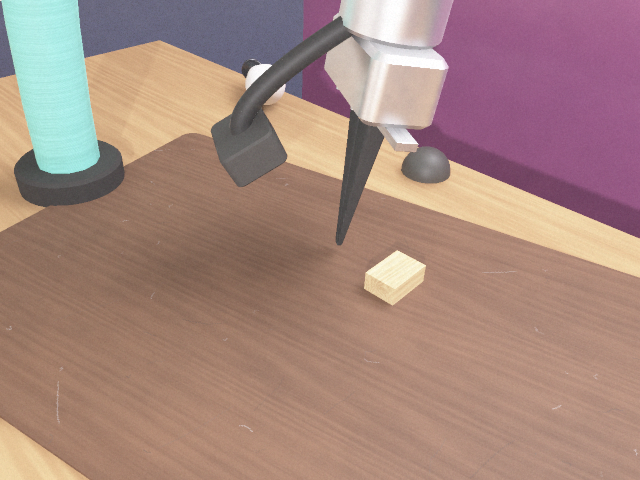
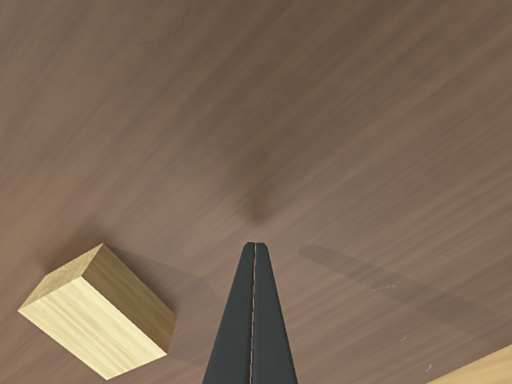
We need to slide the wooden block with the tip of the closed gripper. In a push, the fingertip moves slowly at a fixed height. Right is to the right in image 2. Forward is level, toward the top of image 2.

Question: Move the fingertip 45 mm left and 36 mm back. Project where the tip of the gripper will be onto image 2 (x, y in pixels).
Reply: (120, 332)

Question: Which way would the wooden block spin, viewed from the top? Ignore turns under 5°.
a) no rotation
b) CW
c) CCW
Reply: b
